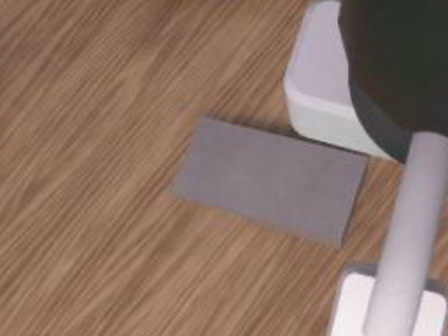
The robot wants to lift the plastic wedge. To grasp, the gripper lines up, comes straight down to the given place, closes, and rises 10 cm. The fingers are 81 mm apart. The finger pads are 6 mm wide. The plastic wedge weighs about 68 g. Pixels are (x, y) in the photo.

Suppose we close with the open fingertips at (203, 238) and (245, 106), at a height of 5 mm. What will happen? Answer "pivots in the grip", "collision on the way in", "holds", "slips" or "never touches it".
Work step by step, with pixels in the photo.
Way in: clear.
The fingers overlap it by 4 mm from their tips.
Width at the pads: 49 mm
Once gripped, the pads press on it head-on.
Weight: about 68 g
Center of mass: (291, 185), 40 mm horizontally from the middle of where it's gripped
The pads can hold that.
Answer: holds
